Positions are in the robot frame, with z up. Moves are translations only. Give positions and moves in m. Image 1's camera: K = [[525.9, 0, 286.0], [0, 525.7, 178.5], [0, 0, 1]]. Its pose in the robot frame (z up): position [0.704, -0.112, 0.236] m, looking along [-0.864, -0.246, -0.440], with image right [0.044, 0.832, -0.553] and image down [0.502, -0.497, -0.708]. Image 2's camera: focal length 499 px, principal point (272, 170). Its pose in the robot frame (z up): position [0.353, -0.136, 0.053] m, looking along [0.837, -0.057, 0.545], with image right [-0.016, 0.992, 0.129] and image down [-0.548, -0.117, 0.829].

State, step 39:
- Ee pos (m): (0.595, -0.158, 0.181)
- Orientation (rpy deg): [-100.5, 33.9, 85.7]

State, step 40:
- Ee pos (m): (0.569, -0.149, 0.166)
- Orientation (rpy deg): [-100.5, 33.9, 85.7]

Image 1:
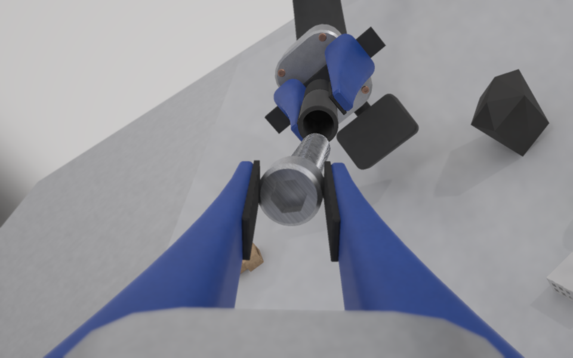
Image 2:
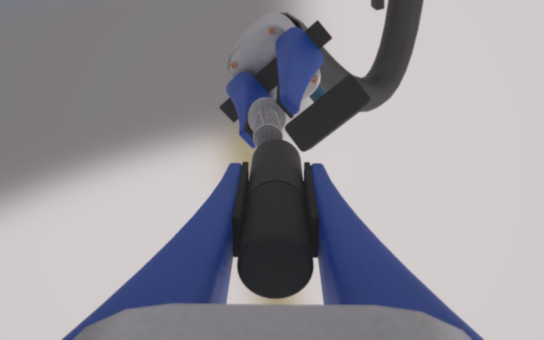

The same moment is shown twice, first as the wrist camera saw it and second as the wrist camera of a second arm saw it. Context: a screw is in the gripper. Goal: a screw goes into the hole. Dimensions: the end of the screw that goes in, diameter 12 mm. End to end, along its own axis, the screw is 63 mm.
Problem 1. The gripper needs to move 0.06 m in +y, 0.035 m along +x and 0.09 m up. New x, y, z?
(0.604, -0.089, 0.256)
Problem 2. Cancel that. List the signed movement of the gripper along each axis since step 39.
(-0.026, 0.009, -0.015)
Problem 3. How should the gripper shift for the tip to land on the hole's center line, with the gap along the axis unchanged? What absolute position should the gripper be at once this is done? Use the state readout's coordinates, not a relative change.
(0.568, -0.146, 0.169)
